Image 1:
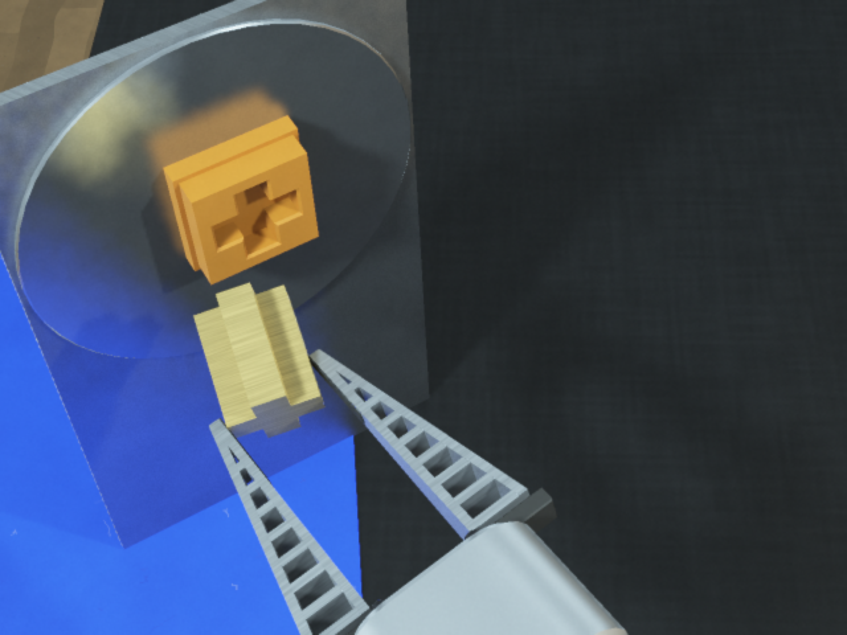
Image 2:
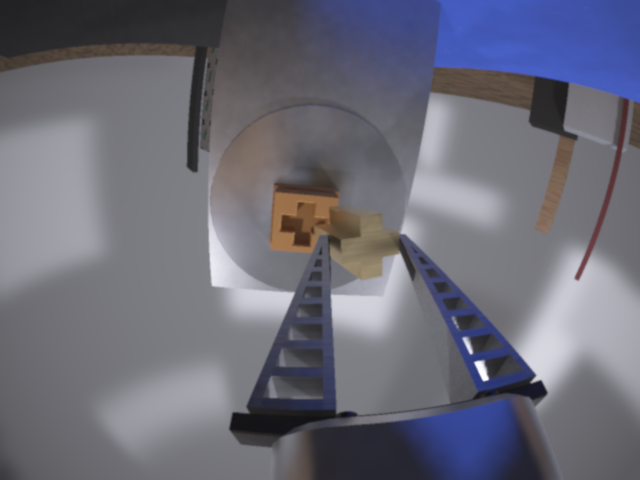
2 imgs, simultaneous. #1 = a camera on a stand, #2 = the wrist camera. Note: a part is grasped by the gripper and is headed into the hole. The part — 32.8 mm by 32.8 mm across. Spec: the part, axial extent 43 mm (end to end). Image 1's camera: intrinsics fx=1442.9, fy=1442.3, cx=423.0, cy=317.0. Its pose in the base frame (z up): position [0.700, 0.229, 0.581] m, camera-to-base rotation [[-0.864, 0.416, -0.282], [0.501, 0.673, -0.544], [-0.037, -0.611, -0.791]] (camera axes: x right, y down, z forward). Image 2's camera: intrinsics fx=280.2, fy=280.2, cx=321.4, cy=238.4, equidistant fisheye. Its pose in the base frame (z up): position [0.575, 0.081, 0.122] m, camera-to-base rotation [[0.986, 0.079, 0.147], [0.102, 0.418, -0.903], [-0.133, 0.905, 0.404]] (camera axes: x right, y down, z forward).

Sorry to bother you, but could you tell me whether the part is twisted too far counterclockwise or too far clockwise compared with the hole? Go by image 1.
Counterclockwise
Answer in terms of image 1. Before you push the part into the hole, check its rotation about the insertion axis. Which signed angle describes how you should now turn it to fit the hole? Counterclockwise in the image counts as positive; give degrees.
-8°
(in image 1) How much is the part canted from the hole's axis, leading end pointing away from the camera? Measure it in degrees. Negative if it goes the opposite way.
-11
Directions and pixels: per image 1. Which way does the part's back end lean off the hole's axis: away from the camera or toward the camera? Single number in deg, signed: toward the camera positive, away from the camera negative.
-11
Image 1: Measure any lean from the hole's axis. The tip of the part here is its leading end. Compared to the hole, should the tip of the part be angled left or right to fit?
Left.
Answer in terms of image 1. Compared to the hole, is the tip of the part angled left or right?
Right.
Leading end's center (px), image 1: (242, 307)
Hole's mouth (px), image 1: (258, 220)
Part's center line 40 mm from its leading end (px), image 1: (274, 409)
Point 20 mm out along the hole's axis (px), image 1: (283, 256)
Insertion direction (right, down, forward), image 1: [-0.50, -0.67, 0.54]
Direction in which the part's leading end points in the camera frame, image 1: [-0.32, -0.87, 0.39]
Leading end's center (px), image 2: (339, 231)
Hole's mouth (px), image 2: (303, 224)
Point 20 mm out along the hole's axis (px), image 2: (305, 236)
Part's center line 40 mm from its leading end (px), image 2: (369, 245)
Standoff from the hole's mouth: 0.0266 m
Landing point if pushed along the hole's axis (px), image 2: (333, 217)
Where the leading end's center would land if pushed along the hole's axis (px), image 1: (209, 257)
